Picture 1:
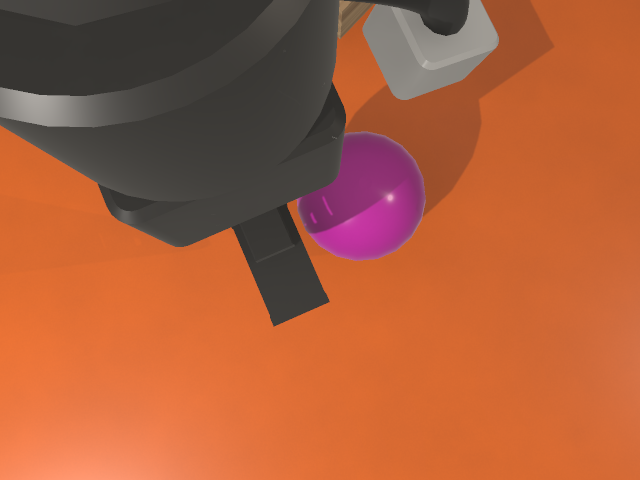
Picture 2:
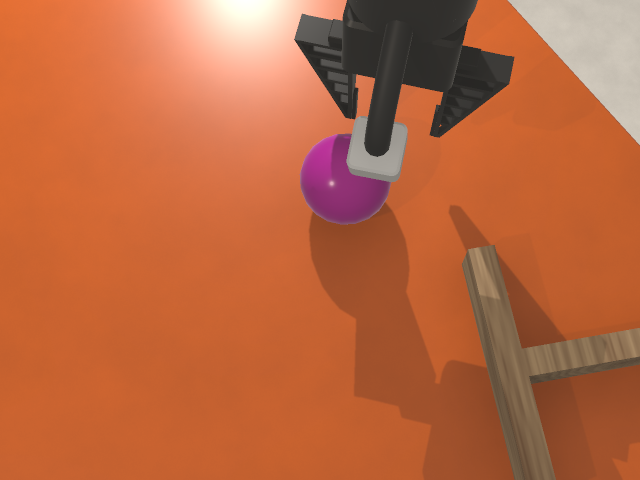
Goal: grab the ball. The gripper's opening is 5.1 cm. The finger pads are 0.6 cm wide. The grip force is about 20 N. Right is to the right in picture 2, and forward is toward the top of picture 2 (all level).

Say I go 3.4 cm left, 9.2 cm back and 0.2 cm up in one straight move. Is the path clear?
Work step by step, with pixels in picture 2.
Path of the gripper's tip: [392, 124] to [344, 250]
Height above the table: 3.5 cm to 3.7 cm
After 1.3 cm, a finger hits the ball at [348, 135].
Answer: No
